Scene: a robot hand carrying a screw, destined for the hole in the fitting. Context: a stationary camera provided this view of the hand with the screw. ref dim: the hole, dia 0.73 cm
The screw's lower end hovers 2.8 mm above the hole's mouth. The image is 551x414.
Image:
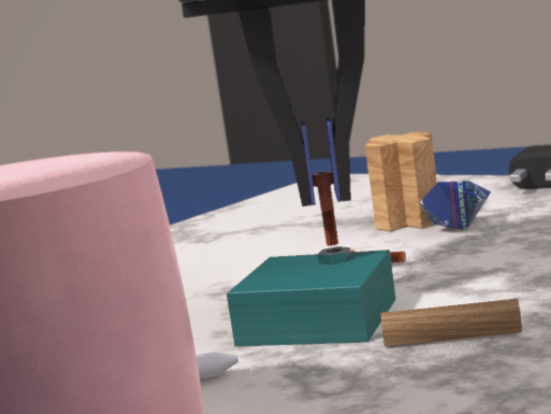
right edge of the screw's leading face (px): [339, 243]
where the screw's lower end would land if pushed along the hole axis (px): [333, 250]
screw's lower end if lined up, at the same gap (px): [333, 244]
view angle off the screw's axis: 77°
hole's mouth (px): [334, 250]
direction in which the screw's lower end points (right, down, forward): [0.14, 0.97, 0.20]

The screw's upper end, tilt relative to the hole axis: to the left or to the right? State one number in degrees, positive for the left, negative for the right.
1

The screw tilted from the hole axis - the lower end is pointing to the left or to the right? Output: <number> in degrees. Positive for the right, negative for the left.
1
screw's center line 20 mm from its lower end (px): [326, 199]
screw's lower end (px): [332, 244]
